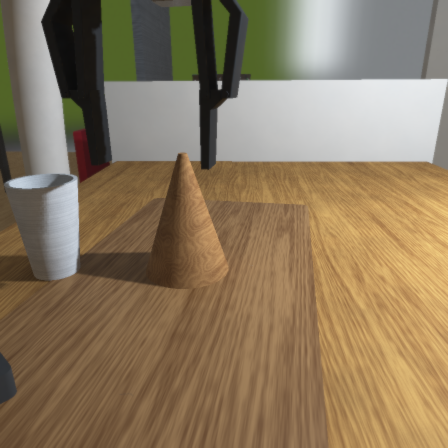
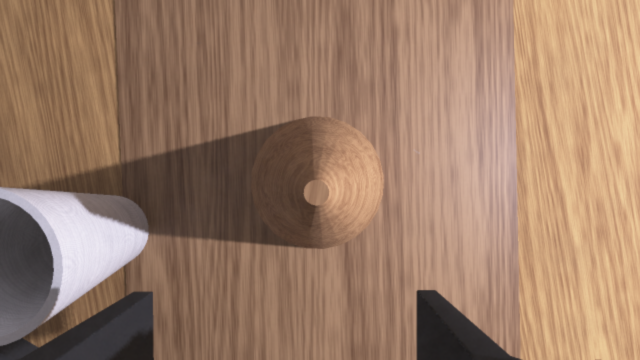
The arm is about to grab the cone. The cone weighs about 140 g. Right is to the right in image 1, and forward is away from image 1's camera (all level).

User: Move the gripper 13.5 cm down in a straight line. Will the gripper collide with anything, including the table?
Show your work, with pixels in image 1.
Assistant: Path of the gripper's tip: [153, 164] to [163, 306]
Height above the table: 11.6 cm to -1.9 cm
After 11.7 cm, a finger hits the table at [211, 301].
Answer: Yes
